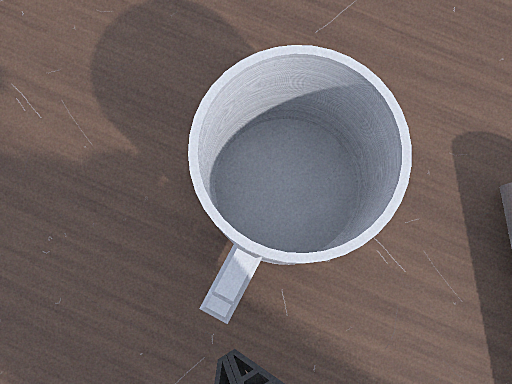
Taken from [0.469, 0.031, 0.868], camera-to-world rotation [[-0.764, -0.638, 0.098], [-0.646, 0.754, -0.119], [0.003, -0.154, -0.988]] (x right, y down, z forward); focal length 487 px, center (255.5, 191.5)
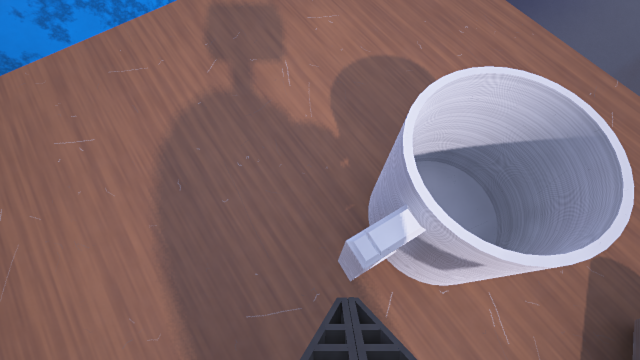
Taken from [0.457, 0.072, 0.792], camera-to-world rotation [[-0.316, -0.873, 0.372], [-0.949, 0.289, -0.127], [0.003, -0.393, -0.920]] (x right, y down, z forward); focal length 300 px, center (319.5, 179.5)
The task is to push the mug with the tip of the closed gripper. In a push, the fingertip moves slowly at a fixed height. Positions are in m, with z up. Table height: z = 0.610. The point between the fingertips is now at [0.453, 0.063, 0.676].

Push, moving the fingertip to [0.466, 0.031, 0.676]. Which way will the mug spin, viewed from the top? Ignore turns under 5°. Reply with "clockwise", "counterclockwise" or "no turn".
no turn

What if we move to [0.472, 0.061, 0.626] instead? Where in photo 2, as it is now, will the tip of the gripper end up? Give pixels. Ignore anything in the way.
[330, 270]

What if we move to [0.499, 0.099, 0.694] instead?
[205, 206]
